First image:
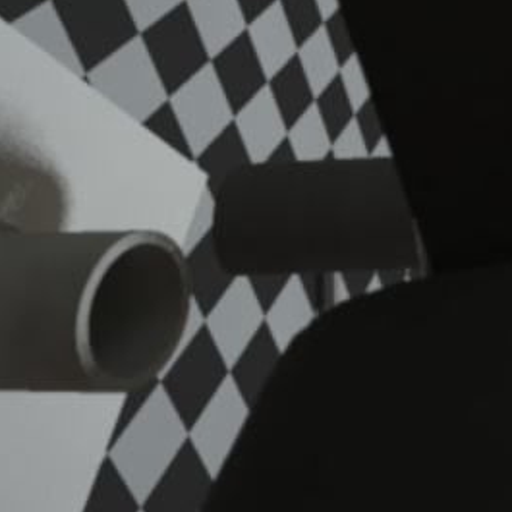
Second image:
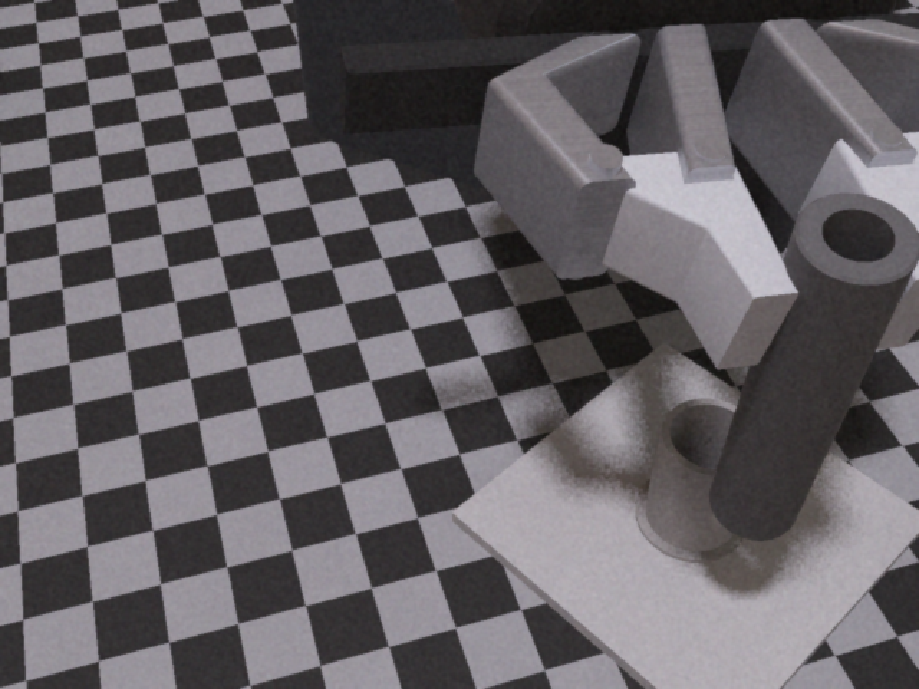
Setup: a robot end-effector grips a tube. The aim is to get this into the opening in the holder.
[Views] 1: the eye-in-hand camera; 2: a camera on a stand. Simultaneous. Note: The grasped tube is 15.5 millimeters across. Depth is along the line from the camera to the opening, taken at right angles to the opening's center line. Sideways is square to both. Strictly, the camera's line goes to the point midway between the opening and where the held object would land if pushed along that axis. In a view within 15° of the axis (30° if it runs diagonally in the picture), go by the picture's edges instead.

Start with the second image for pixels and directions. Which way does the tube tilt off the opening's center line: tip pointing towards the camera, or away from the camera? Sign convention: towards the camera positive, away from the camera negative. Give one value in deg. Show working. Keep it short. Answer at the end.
Tip at (753, 501)
50 mm back along its center line: (821, 329)
If it were straight, that would be at (822, 297)
The difference has a component of 29.0 px towards the camera
At about 4.81 px/mm, that's 29.0 / 4.81 = 6.0 mm
Its back end leans asin(6.0 / 50) = 7° that way, so its tip points away from the camera
Final answer: -7
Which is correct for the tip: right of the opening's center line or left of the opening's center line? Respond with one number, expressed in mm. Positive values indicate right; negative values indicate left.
+10.3
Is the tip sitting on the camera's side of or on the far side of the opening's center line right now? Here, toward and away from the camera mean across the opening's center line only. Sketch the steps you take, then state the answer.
The second image: tip at (753, 501), opening at (711, 436)
The first image: tip at (241, 219), opening at (138, 309)
Let g be the gap along the axis, d the offset away from the second image's camera, and s the offset to the right in the second image
s ≈ 10.3 mm
In the second image it looks -9.2 mm out along the axis: 0.65 g + 0.76 d - 0.03 s = -9.2
In the first image it looks 10.8 mm out along the axis: 0.77 g - 0.63 d - 0.07 s = 10.8
Solving: g = 3.2 mm, d = -14.4 mm
Final answer: camera's side
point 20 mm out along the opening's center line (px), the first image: (285, 308)
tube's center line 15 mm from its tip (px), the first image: (345, 214)
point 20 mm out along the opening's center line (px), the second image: (731, 364)
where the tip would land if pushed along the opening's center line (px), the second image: (750, 511)
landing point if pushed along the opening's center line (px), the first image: (221, 219)
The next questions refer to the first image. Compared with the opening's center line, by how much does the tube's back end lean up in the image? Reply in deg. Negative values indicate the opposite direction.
+2
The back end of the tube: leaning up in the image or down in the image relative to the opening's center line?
up
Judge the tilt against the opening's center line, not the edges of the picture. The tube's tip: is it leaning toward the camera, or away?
toward
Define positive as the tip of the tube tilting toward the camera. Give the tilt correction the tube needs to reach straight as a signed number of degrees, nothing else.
-7
